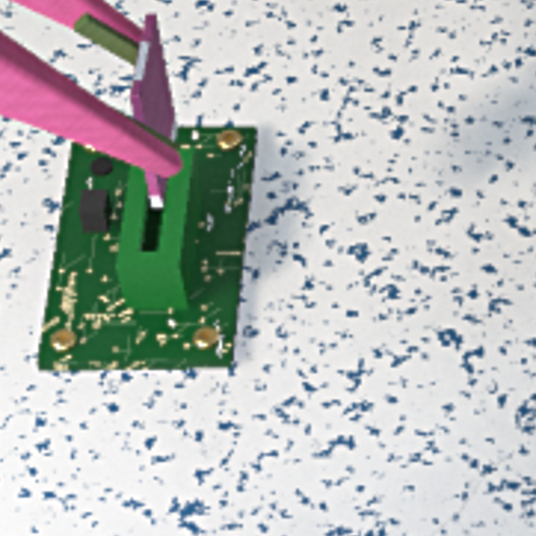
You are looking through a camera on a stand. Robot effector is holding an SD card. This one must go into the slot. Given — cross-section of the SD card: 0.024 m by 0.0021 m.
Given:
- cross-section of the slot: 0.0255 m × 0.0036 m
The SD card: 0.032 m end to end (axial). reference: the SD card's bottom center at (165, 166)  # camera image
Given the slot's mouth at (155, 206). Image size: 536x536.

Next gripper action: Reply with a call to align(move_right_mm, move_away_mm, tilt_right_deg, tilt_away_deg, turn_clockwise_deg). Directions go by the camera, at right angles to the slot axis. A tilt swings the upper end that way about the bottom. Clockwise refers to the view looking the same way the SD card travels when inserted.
align(-3.8, 13.0, -1, 0, -2)

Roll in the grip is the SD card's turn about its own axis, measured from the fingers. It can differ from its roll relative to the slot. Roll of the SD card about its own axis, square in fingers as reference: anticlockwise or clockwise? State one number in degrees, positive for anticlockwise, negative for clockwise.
-14.7
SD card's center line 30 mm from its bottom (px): (144, 61)
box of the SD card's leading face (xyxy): [152, 125, 177, 208]
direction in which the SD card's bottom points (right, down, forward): [-0.03, 0.62, 0.79]
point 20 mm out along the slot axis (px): (140, 141)
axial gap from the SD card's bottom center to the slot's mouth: 0.0241 m
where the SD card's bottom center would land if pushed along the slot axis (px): (182, 245)
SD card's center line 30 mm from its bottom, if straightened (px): (142, 61)
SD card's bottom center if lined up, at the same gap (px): (137, 127)
